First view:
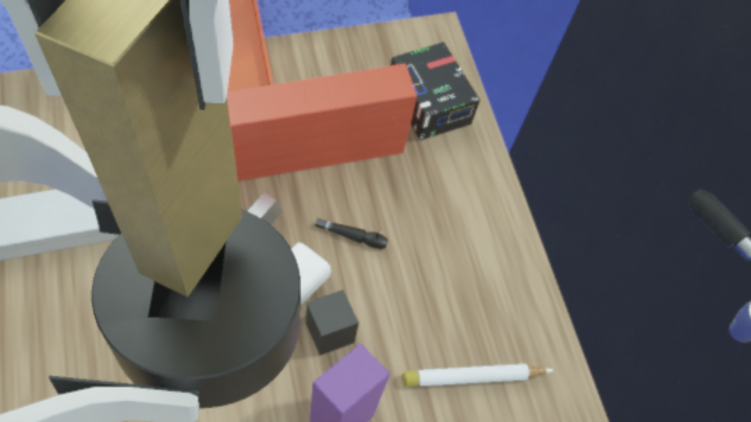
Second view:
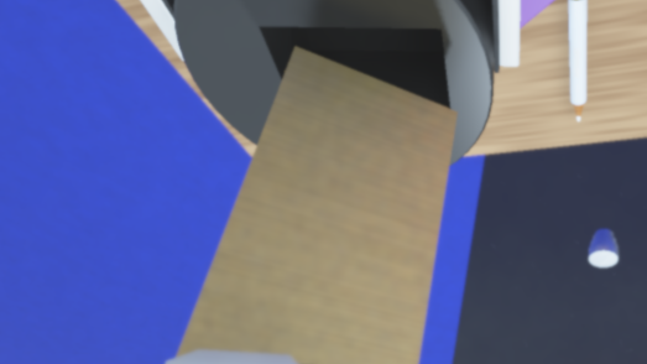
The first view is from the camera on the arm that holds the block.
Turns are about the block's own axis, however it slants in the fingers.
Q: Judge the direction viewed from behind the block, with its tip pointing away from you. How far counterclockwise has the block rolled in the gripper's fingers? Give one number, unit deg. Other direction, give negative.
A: -25
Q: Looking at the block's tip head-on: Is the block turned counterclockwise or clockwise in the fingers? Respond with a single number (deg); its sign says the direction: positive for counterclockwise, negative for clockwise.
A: 25
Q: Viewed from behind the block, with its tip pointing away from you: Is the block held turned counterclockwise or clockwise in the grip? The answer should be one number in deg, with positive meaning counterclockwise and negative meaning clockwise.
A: -25
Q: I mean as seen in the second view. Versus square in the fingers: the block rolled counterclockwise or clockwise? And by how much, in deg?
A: 25 degrees clockwise
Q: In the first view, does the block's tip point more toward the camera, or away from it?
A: away
